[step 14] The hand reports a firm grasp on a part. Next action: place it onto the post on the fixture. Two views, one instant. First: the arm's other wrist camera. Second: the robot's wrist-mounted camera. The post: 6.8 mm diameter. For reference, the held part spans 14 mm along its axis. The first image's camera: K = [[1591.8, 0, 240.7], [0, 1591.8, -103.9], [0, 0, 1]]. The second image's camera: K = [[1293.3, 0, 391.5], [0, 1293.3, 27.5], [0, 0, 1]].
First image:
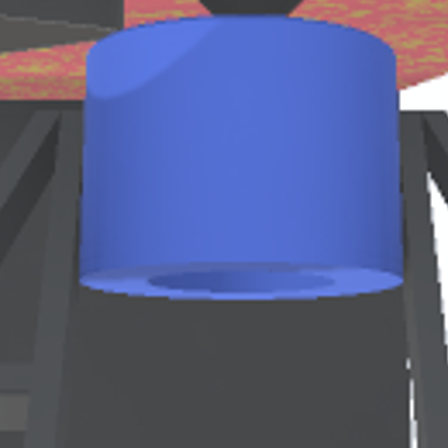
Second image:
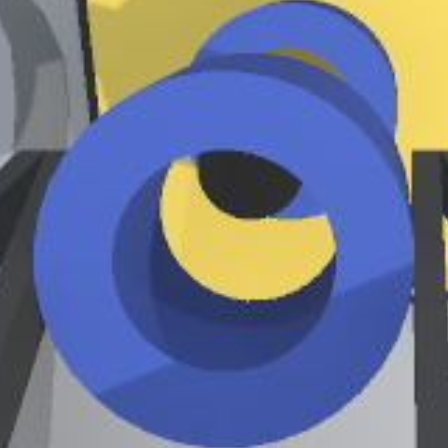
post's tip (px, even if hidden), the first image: (251, 21)
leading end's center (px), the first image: (241, 55)
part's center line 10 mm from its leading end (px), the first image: (241, 219)
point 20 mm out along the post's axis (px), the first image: (251, 349)
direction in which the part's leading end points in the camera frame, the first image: [0.00, -0.94, 0.34]
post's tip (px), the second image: (247, 170)
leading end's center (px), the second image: (253, 209)
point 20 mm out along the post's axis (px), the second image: (200, 238)
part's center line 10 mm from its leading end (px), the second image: (233, 245)
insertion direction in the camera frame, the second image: [0.00, -0.05, 1.00]
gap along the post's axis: 2.7 mm
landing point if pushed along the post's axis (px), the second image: (257, 200)
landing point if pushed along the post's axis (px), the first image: (241, 13)
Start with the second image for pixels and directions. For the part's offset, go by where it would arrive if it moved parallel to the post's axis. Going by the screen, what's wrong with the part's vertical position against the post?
It's low
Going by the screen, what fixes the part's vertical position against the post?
Bring it higher
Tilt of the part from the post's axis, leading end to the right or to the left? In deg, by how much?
0°
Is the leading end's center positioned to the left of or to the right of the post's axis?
right
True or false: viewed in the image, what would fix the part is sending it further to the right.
False
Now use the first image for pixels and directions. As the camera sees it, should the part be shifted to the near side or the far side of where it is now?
the far side
